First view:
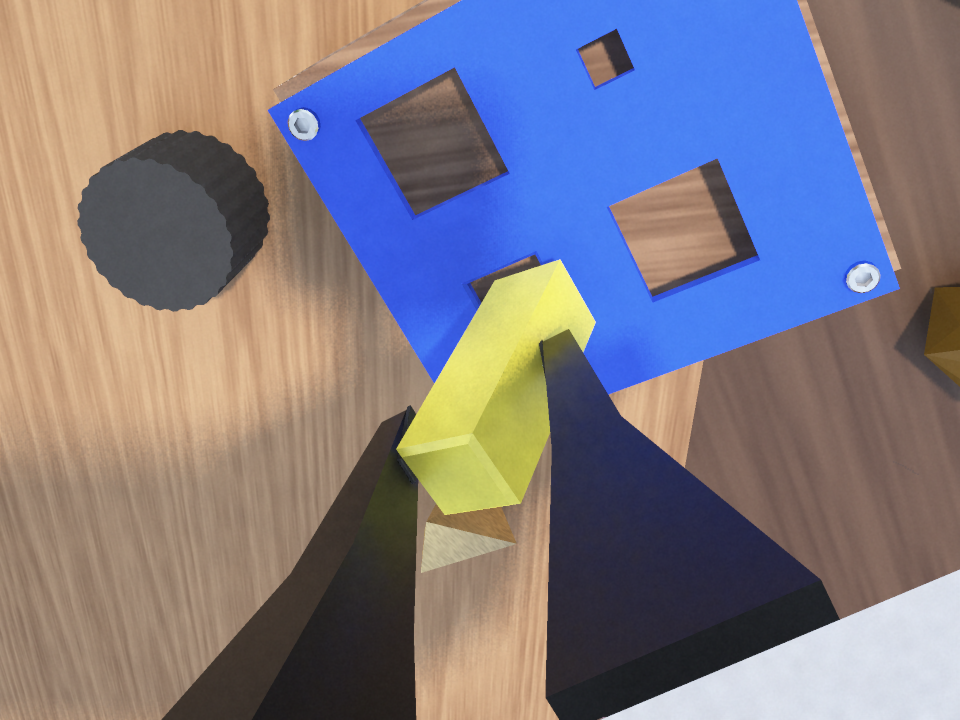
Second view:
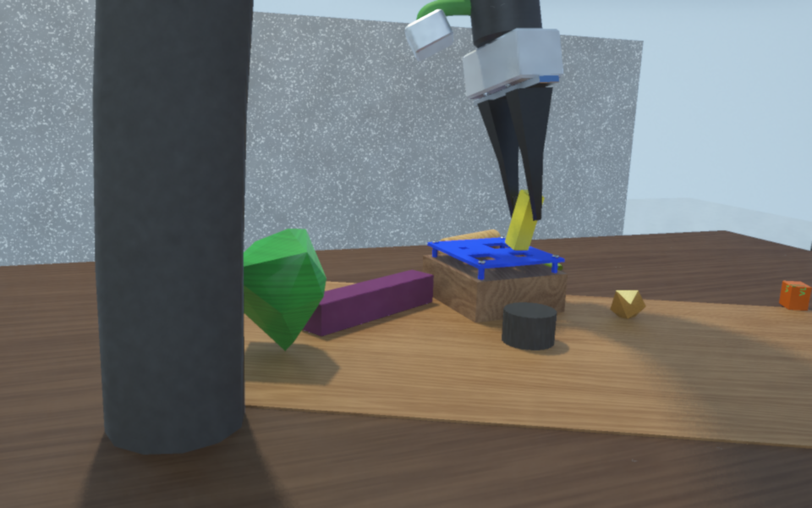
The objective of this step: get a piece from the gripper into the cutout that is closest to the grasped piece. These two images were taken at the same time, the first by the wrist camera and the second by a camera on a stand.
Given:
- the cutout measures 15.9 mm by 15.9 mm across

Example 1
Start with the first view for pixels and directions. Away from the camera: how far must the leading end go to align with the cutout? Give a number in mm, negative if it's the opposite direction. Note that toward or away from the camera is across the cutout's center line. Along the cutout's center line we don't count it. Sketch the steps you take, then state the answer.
The first view: leading end at (546, 298), cutout at (517, 302)
The second view: leading end at (516, 247), cutout at (520, 254)
Let g be the gap along the axis, d the offset away from the first view's camera, and s the offset to the right in the first view
s ≈ 5.4 mm
In the first view it looks -2.4 mm out along the axis: 0.44 g + 0.9 d - 0.03 s = -2.4
In the second view it looks 5.9 mm out along the axis: 0.98 g - 0.02 d + 0.21 s = 5.9
Solving: g = 4.8 mm, d = -4.8 mm
Answer: 4.8
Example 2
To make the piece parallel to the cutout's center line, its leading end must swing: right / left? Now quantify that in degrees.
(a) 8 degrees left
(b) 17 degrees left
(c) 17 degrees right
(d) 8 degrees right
a
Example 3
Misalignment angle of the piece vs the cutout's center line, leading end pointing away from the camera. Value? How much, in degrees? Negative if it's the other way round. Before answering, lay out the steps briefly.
If it were straight, the piece would be seen about 25° from end-on
It's seen about 39° from end-on
Its back end leans 39 - 25 = 14° away from the camera, so its leading end points toward the camera
Answer: -14
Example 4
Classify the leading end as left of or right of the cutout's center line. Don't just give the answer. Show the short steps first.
Leading end at (546, 298), cutout at (517, 302)
Gap along the axis ≈ 4.8 mm
Pushed straight in, it lands at (548, 288)
Its miss has a component of 26.5 px right
Scale that way ≈ 4.86 px/mm
Offset = 26.5 / 4.86 = 5.5 mm
Answer: Right
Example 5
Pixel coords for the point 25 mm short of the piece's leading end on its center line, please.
(507, 376)
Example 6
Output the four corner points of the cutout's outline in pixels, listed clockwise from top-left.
(466, 285), (534, 255), (568, 320), (501, 347)
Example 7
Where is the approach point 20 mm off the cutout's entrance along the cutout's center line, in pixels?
(505, 348)
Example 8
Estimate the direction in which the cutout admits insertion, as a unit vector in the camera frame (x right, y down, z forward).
[0.15, -0.48, 0.86]
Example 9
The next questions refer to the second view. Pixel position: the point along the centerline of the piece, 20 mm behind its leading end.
(522, 226)
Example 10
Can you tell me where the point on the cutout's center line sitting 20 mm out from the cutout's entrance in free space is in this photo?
(522, 231)
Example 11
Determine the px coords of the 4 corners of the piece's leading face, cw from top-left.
(505, 243), (518, 243), (526, 250), (513, 250)
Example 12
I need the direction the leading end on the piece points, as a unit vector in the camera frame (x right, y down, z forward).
[-0.21, 0.89, 0.41]
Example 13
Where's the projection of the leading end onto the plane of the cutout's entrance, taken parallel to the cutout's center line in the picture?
(515, 252)
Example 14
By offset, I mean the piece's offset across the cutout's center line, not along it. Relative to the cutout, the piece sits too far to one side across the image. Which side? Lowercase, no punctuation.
left
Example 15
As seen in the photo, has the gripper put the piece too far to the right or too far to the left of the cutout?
It has put it too far to the left.
